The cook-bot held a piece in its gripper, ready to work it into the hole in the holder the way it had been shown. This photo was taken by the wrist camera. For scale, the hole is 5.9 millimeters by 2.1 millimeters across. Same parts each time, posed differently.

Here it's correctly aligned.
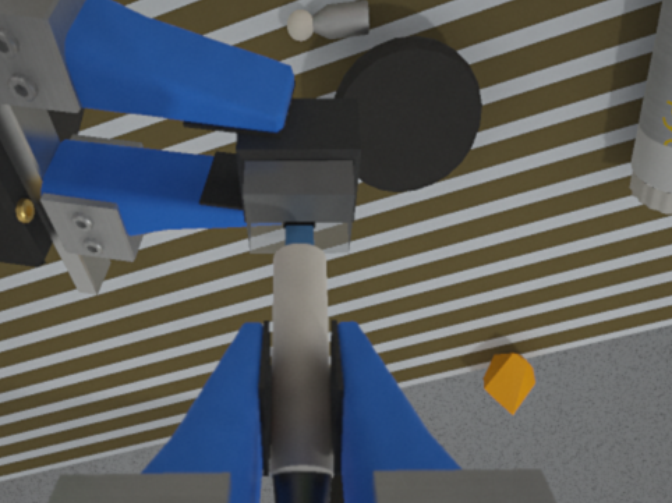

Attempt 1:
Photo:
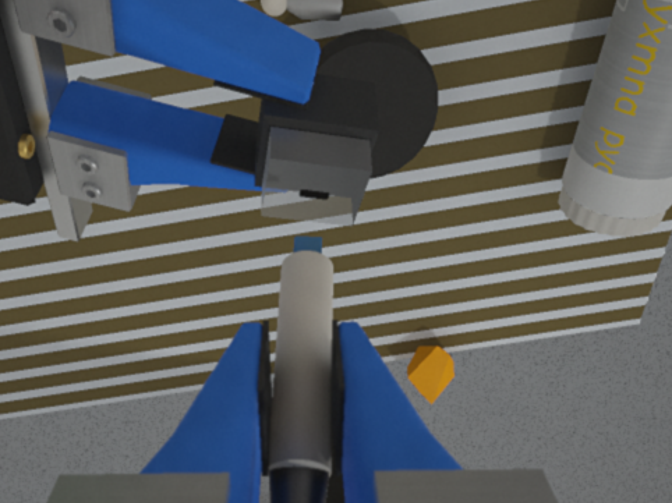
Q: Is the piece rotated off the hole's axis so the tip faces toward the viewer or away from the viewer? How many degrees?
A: 7° away
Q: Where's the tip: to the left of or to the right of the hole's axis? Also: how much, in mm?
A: 1 mm left
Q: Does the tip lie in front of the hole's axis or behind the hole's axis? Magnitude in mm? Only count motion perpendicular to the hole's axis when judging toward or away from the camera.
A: 1 mm in front
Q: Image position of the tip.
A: [308, 239]
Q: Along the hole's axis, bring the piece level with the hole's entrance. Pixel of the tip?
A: [307, 191]
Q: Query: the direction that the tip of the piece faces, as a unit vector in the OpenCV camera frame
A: [0.03, -0.84, 0.55]

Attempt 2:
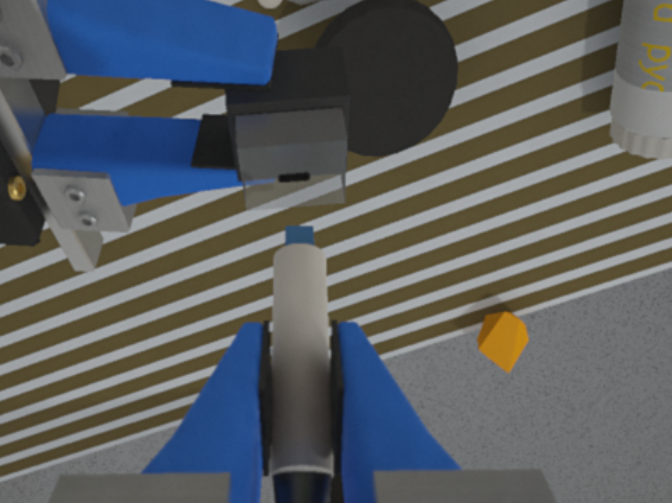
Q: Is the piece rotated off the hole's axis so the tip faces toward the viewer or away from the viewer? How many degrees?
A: 2° away
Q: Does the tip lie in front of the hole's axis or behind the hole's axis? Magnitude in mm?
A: 3 mm behind
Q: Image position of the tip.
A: [299, 228]
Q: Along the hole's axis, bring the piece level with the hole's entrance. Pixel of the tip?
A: [295, 190]
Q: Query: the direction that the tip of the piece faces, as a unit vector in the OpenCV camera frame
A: [-0.02, -0.88, 0.47]

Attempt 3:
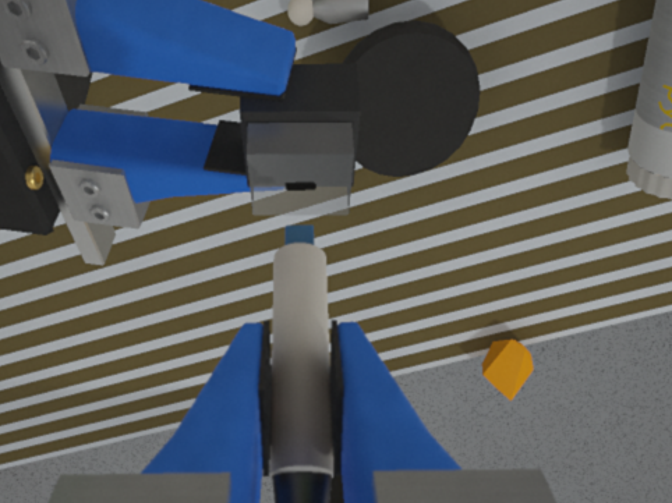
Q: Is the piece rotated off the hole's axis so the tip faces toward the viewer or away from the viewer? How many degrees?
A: 0°
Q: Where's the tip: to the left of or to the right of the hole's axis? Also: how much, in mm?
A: 0 mm
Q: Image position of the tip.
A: [299, 227]
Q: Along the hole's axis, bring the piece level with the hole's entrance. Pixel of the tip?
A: [299, 186]
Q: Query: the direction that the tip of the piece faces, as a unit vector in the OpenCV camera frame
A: [-0.01, -0.88, 0.47]

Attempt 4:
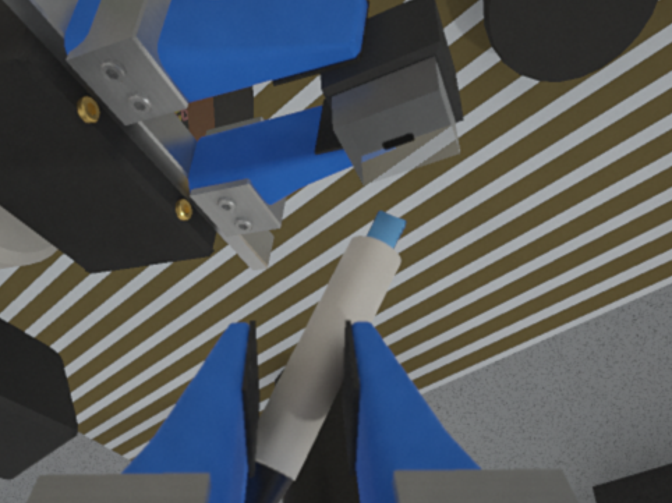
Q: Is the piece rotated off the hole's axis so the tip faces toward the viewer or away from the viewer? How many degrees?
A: 5° toward
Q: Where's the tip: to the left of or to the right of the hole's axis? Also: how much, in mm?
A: 2 mm left
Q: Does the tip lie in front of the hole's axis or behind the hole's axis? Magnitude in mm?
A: 0 mm
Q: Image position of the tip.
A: [392, 217]
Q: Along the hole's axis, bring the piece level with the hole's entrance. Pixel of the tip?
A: [385, 144]
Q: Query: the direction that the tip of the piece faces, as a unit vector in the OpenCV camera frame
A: [0.43, -0.87, 0.23]

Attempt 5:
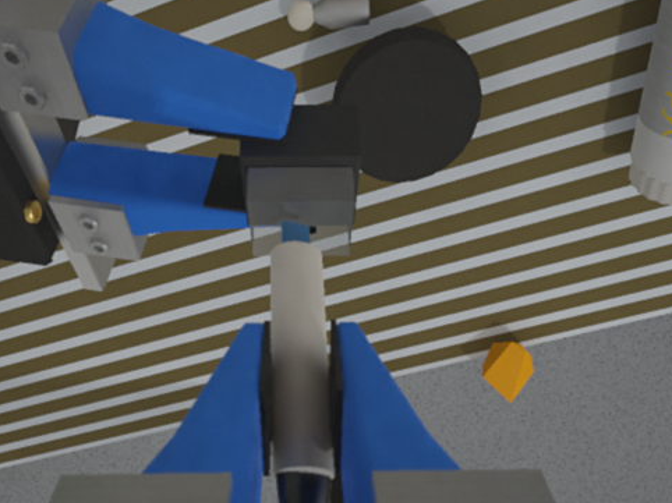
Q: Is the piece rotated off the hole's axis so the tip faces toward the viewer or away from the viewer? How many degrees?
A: 0°
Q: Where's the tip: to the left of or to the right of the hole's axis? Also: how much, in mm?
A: 1 mm left
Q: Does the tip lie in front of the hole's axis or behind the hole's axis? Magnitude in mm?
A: 4 mm in front
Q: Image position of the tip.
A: [295, 225]
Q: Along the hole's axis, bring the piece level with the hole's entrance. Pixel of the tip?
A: [295, 215]
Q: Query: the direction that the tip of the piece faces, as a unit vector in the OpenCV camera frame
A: [-0.04, -0.89, 0.45]

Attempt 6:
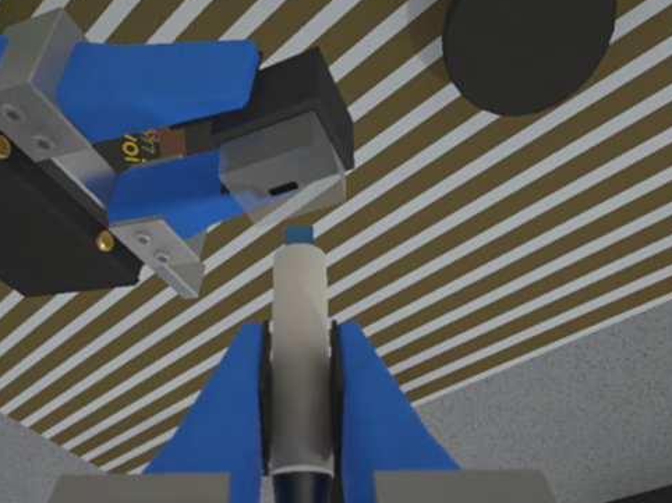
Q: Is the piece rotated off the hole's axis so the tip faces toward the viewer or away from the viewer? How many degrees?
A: 2° away
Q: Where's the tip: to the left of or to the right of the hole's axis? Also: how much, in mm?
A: 3 mm right
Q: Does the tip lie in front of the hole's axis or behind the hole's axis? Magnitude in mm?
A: 0 mm
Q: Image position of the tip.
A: [299, 228]
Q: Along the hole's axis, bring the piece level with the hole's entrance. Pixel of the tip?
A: [300, 191]
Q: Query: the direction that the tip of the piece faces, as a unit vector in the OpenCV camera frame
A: [-0.02, -0.88, 0.47]

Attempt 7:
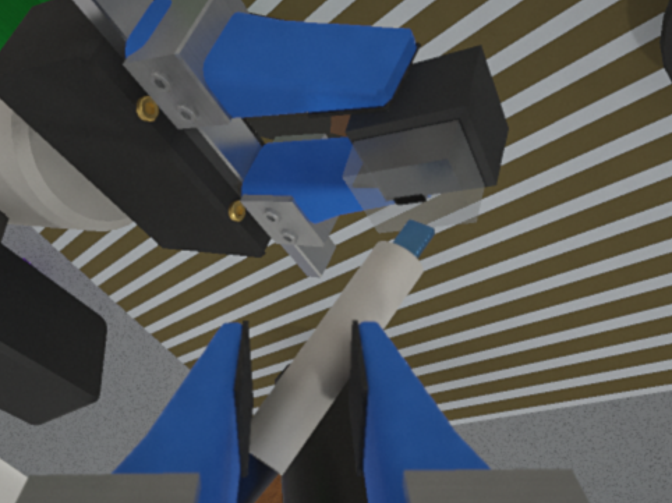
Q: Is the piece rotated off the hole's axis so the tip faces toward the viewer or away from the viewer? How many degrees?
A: 8° toward
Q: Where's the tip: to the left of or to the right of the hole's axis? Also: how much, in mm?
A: 3 mm right
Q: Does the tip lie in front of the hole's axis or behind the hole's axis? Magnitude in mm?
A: 1 mm in front
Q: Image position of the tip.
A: [422, 225]
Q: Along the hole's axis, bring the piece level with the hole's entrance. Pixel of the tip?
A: [429, 200]
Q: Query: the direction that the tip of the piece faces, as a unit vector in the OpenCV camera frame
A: [0.57, -0.80, 0.17]
